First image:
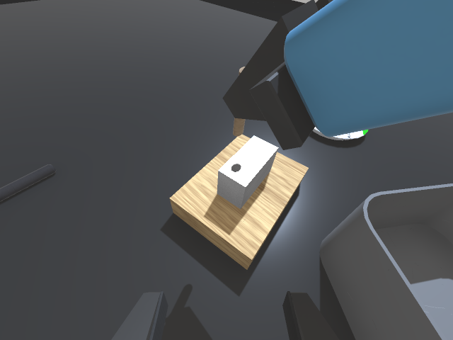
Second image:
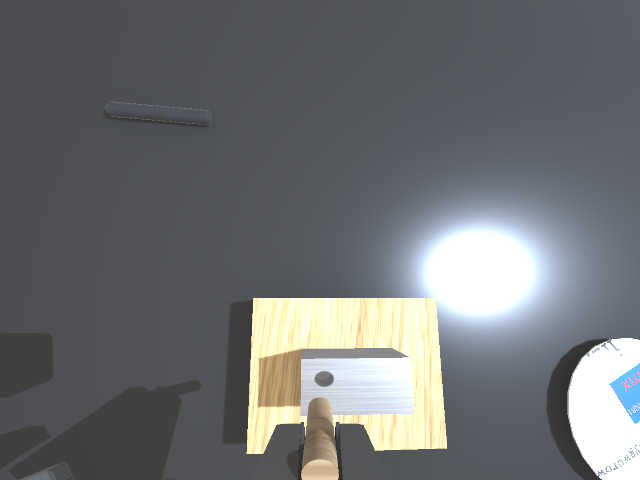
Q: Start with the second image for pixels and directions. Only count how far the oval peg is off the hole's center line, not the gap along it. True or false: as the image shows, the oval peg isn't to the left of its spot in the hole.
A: False
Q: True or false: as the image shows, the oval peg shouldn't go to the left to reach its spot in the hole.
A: True
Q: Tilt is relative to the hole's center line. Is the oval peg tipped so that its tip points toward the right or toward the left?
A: Its tip points toward the right.
